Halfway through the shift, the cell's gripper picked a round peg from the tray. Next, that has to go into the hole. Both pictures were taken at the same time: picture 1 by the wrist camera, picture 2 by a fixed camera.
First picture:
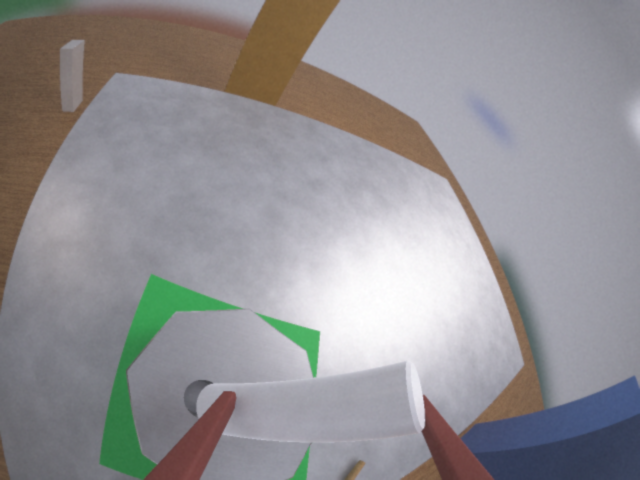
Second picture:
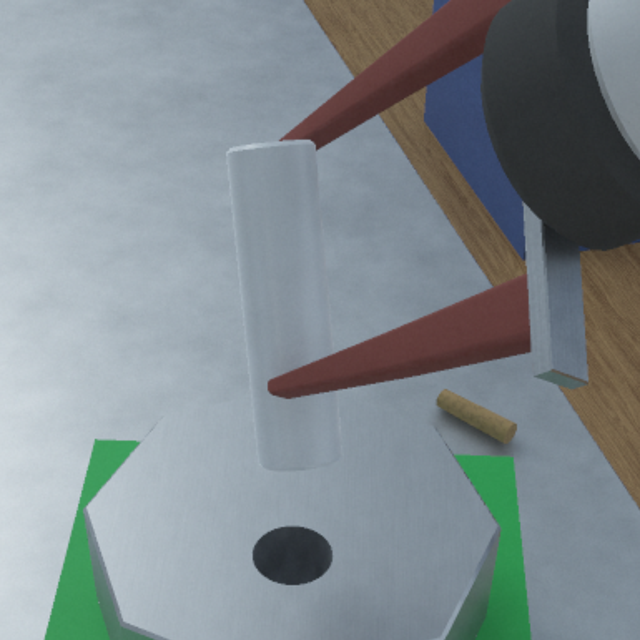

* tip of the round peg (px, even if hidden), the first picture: [215, 408]
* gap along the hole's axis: 42.2 mm
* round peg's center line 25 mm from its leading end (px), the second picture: [293, 387]
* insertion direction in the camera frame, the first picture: [-0.50, 0.50, 0.70]
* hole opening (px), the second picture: [292, 554]
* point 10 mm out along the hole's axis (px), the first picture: [205, 400]
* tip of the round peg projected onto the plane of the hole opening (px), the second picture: [299, 550]

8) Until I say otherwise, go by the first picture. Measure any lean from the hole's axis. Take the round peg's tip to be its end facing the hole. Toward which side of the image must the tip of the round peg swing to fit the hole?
Right

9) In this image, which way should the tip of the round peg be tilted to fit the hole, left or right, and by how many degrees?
Right, 32 degrees
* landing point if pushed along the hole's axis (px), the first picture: [206, 403]

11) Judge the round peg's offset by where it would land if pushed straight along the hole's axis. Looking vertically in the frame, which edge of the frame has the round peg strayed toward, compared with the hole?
The bottom edge
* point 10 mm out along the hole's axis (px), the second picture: [292, 535]
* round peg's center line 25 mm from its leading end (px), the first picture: [250, 410]
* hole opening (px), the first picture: [204, 399]
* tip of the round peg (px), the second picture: [300, 463]
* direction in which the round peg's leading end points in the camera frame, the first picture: [-0.88, 0.33, 0.33]

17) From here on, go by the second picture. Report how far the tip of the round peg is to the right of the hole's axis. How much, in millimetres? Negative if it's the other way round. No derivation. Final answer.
2.5

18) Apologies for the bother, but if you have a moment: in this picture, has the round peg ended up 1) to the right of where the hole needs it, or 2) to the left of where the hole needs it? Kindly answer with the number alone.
1
